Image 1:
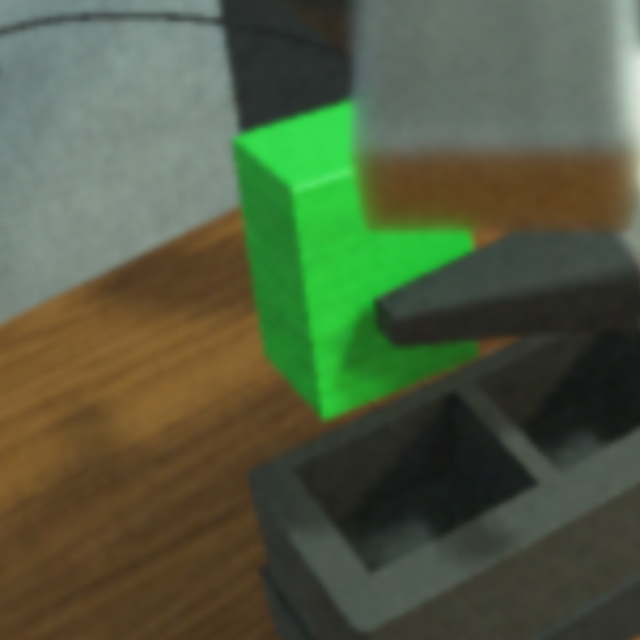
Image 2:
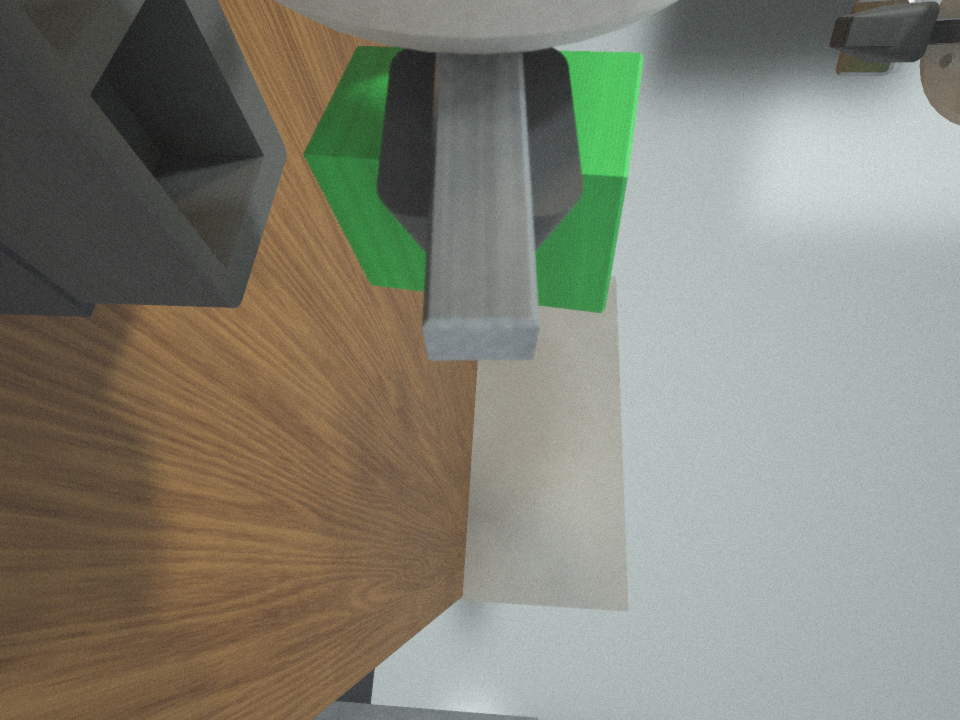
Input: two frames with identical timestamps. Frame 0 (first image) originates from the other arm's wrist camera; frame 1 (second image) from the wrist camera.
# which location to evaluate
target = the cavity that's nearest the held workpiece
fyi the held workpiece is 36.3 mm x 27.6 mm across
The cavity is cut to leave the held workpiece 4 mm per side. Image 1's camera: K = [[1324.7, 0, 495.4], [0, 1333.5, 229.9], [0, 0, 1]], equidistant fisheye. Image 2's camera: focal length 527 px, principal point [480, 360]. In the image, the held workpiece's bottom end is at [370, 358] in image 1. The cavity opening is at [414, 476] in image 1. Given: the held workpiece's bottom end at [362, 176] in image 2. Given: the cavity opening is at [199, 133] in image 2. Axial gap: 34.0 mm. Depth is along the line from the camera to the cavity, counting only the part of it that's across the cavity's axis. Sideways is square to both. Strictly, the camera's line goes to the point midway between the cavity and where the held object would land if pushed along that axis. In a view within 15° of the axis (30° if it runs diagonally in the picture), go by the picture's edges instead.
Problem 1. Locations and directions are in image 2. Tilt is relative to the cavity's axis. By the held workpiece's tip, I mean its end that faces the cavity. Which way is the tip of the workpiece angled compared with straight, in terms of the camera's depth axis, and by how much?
Away from the camera, 10°

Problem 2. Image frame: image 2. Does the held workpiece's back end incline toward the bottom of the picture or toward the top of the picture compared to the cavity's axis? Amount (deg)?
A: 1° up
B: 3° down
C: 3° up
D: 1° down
B

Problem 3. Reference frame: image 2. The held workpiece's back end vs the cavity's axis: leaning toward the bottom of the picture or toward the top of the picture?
Down

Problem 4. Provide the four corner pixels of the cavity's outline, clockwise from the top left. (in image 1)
[291, 468], [454, 389], [540, 483], [369, 574]

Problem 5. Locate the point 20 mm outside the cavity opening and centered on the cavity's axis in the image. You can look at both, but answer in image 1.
[408, 416]

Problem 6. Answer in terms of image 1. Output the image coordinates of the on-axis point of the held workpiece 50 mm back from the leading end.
[346, 141]

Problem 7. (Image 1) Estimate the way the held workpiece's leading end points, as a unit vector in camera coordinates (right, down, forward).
[0.04, 0.87, 0.49]

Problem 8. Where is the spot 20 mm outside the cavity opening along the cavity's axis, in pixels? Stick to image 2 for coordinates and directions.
[294, 134]

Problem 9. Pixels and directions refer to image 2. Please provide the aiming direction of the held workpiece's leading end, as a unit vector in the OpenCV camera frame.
[-0.97, -0.14, 0.20]

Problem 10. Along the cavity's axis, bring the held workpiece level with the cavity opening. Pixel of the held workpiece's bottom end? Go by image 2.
[199, 173]

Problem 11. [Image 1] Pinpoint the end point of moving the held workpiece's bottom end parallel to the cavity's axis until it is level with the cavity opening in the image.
[383, 465]

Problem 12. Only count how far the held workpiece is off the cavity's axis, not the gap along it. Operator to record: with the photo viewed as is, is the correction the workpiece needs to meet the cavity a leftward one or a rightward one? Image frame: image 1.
Rightward

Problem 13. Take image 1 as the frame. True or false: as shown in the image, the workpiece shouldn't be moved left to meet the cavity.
True
